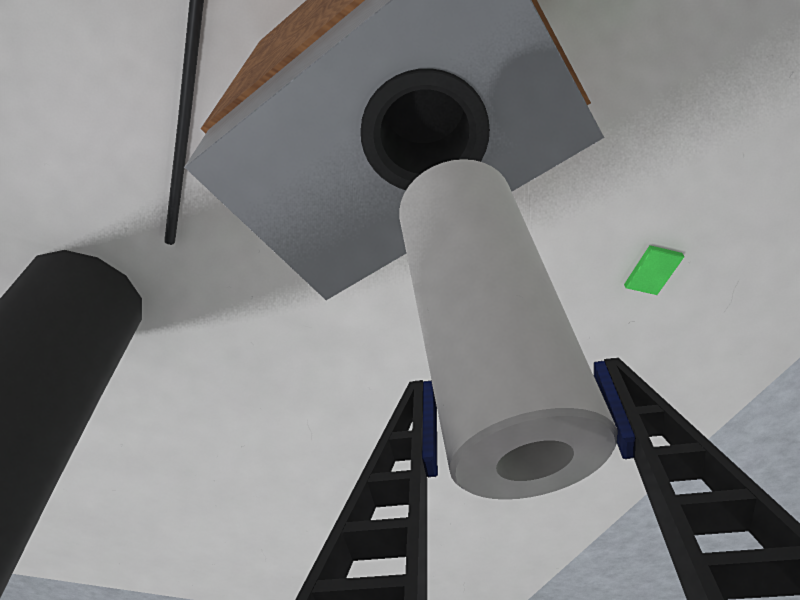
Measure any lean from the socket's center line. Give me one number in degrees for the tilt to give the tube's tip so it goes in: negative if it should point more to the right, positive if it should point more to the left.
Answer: -7°
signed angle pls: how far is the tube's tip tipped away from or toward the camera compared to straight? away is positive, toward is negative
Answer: -6°
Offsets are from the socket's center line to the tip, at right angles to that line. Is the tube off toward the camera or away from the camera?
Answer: toward the camera
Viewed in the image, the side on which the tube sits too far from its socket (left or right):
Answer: Right
